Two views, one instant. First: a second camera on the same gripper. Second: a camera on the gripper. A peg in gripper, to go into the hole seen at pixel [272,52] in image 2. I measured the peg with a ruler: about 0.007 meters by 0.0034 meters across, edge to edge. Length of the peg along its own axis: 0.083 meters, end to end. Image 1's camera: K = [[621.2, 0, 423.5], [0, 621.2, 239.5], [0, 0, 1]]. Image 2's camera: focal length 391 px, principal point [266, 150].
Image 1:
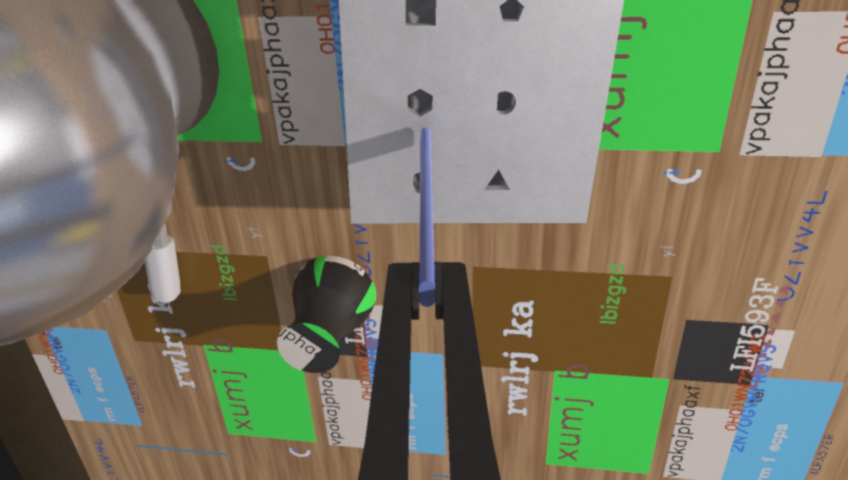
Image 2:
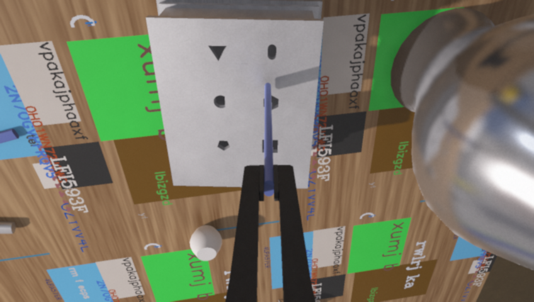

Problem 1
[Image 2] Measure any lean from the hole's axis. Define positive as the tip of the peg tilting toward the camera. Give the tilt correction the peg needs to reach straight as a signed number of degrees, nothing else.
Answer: 2
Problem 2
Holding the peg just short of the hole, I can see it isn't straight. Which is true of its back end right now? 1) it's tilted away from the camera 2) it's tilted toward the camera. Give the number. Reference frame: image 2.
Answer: 2
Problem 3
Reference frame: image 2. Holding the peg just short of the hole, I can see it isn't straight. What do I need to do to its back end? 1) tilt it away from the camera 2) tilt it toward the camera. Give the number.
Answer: 1
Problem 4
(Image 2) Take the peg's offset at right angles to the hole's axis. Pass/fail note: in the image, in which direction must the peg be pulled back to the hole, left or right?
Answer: Right
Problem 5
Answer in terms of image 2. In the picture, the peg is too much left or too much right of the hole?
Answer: Too much left
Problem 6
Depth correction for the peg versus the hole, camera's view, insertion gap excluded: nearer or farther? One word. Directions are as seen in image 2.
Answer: nearer
